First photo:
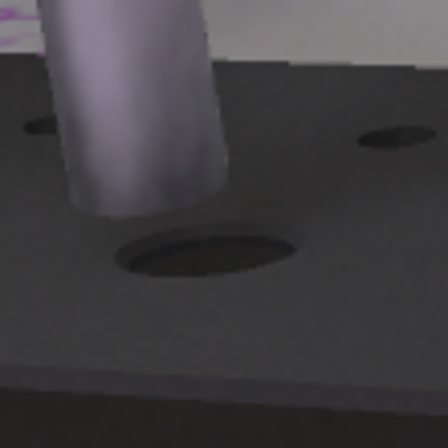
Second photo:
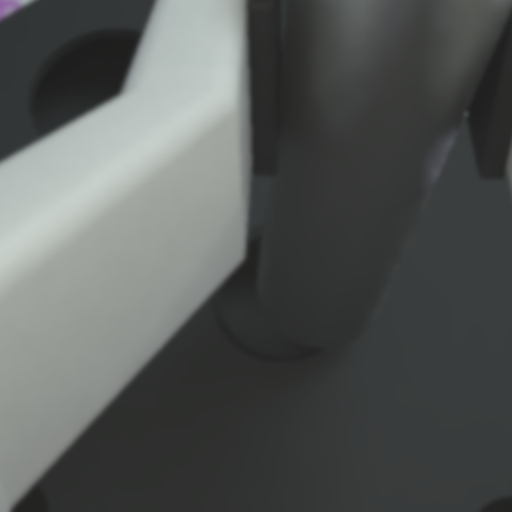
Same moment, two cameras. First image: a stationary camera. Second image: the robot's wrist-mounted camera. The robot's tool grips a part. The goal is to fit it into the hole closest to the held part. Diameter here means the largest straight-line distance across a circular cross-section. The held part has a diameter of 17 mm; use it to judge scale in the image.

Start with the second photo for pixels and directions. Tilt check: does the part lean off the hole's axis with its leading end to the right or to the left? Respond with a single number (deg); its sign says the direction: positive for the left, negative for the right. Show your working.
Leading end at (320, 284)
50 mm back along its center line: (379, 59)
If it were straight, that would be at (337, 85)
The difference has a component of 43.0 px to the right
At about 11.72 px/mm, that's 43.0 / 11.72 = 3.7 mm
Its rear end leans asin(3.7 / 50) = 4° that way, so its leading end points to the left
Answer: 4

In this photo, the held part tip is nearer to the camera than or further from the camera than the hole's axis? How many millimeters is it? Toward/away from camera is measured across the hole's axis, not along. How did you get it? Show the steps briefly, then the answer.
The second photo: leading end at (320, 284), hole at (282, 288)
The first photo: leading end at (150, 187), hole at (210, 248)
Let g be the gap along the axis, d the offset away from the second photo's camera, and s the offset to the right in the second photo
s ≈ 5.2 mm
In the second photo it looks 0.3 mm out along the axis: 0.32 g + 0.95 d - 0.06 s = 0.3
In the first photo it looks 7.1 mm out along the axis: 0.96 g - 0.26 d - 0.08 s = 7.1
Solving: g = 7.3 mm, d = -1.8 mm
Answer: Nearer, 1.8 mm

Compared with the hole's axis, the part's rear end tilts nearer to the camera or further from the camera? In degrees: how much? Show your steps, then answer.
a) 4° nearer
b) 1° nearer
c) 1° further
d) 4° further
If it were straight, the part would be seen about 19° from end-on
It's seen about 23° from end-on
Its rear end leans 23 - 19 = 4° further from the camera, so its leading end points nearer to the camera
Answer: d
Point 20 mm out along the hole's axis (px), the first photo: (189, 65)
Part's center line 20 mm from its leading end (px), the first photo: (119, 7)
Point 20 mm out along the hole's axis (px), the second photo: (281, 234)
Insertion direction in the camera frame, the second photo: [-0.01, 0.55, 0.83]
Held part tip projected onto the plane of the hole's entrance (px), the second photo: (319, 301)
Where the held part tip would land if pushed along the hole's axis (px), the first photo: (158, 254)
